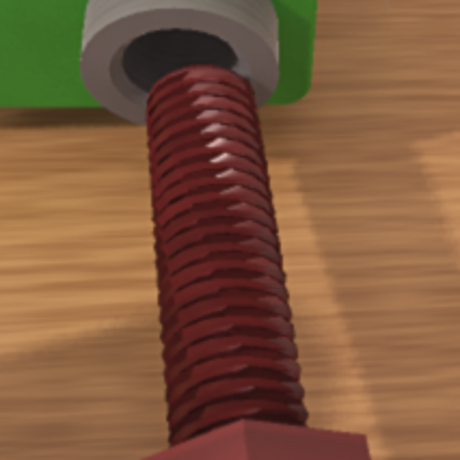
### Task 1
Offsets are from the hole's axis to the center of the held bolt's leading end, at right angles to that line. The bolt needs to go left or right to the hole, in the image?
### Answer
Left

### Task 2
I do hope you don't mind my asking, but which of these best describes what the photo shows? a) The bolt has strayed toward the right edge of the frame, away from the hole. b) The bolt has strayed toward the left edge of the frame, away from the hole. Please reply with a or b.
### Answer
a

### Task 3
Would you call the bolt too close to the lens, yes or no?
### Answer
No

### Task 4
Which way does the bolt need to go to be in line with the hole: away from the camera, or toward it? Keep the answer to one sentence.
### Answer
It needs to go toward the camera.

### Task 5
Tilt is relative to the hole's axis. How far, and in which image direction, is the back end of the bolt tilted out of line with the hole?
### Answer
6° to the right

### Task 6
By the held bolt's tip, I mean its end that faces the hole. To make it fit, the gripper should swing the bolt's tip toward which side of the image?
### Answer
Right

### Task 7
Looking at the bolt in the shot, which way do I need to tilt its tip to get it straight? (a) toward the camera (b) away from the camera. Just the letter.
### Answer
a

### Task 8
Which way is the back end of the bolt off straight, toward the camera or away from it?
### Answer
Toward the camera, by 8°.
